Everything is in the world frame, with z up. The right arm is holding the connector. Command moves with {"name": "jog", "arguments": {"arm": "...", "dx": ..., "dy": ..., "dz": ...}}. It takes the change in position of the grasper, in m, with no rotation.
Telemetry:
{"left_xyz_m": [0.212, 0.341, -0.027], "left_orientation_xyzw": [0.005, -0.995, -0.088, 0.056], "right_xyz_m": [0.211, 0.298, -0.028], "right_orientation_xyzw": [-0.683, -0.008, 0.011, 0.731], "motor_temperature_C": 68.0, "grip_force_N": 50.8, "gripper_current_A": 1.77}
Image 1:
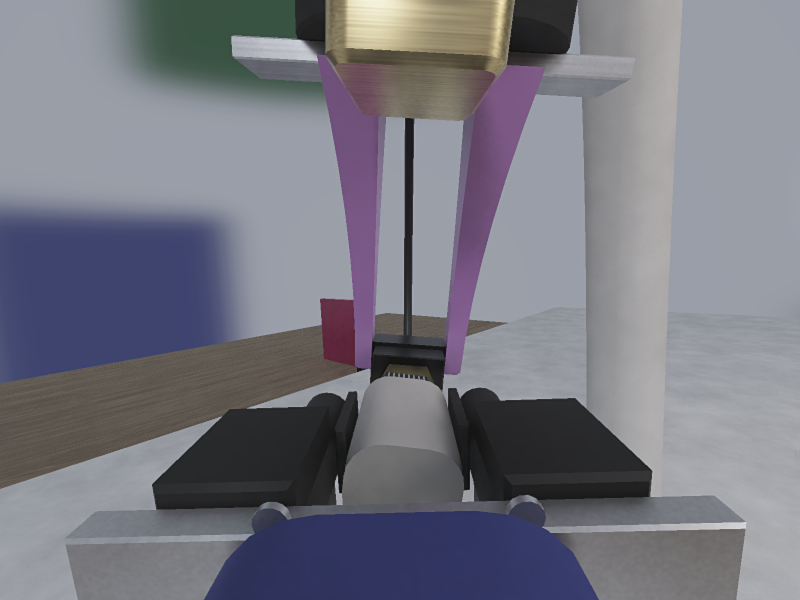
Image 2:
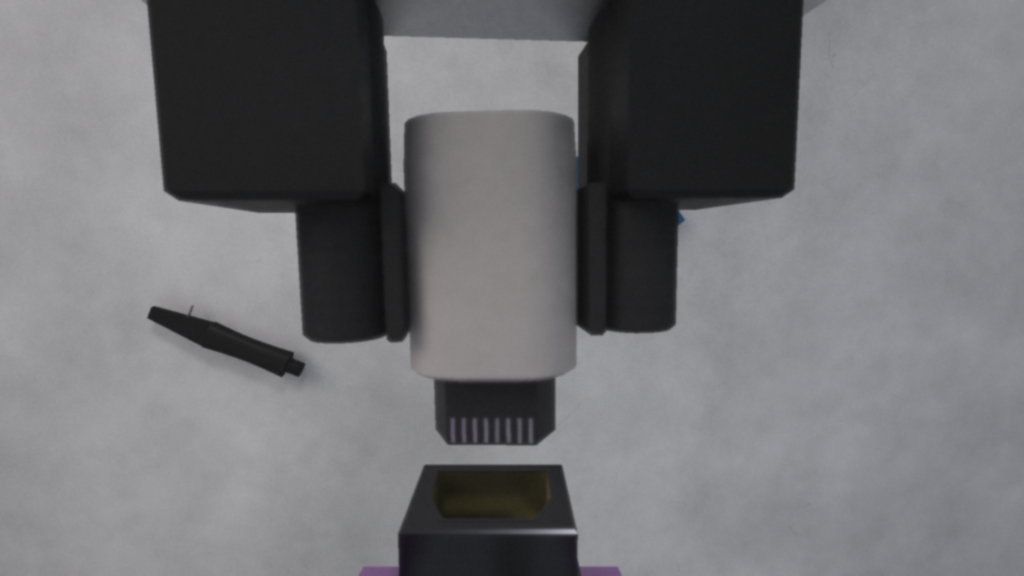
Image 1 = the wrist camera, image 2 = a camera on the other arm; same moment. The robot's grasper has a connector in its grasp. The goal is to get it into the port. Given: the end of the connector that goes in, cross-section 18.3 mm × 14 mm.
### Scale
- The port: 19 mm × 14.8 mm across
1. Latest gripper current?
1.77 A
